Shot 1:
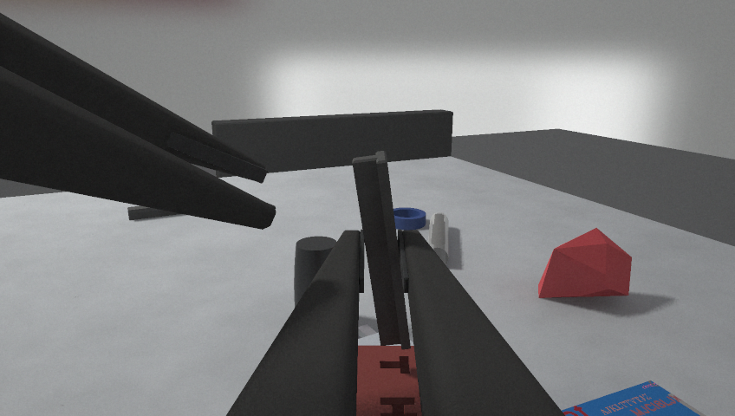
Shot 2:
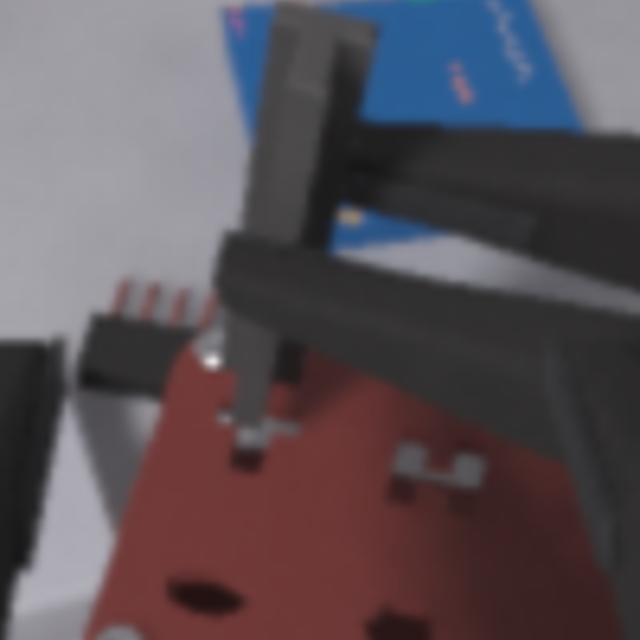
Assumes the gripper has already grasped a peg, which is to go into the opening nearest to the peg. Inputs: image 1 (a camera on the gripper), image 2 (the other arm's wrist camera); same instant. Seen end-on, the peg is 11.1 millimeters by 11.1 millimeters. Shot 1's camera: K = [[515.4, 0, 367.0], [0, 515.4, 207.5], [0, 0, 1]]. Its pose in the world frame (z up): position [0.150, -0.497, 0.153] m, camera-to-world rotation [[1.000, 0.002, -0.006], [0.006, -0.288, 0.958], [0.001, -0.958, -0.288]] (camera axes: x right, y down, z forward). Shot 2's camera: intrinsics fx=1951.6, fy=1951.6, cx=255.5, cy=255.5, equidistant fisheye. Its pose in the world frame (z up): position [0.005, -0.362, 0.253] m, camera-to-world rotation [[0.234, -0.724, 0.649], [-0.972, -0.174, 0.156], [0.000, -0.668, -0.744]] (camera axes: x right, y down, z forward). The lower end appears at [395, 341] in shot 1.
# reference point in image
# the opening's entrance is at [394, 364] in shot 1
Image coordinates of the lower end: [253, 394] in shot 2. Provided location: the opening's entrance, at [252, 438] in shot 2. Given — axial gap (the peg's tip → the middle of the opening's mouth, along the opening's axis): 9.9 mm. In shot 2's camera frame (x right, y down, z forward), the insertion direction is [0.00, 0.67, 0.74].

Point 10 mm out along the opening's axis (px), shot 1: [395, 341]
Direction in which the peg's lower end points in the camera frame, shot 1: [0.13, 0.91, 0.40]
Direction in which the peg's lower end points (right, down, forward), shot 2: [-0.09, 0.54, 0.84]
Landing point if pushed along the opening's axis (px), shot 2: [253, 439]
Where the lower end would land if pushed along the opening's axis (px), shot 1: [394, 364]

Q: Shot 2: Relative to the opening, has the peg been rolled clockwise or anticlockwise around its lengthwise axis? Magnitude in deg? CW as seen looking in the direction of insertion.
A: 0°

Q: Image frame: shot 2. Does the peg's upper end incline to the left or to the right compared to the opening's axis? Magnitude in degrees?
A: Right, 5°

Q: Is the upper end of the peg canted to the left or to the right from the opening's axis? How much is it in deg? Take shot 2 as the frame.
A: Right, 5°

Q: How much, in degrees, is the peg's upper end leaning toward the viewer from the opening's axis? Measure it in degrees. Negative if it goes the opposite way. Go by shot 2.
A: 9

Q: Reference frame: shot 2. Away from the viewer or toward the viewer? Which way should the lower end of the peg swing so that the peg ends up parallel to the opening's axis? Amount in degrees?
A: Toward, 9°

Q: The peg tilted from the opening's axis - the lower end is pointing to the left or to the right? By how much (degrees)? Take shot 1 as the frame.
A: Right, 7°

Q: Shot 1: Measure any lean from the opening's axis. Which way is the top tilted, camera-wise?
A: Toward the camera.
